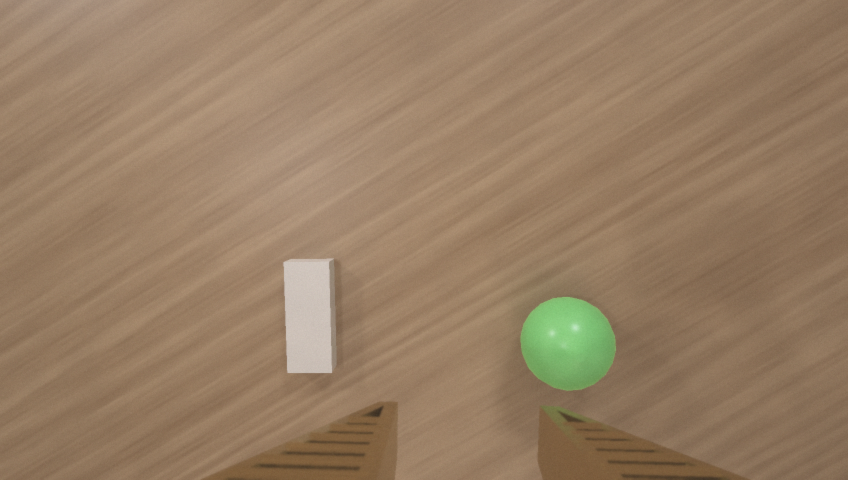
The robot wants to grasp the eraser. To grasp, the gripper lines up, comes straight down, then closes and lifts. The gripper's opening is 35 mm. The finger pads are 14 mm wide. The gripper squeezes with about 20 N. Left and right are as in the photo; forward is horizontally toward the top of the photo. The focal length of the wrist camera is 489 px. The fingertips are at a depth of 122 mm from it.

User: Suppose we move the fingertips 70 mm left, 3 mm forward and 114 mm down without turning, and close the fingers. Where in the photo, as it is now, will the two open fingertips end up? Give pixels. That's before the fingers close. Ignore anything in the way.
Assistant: (268, 311) and (340, 313)

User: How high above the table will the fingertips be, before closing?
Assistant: 6 mm

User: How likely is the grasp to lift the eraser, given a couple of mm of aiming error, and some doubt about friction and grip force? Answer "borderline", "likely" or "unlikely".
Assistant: likely
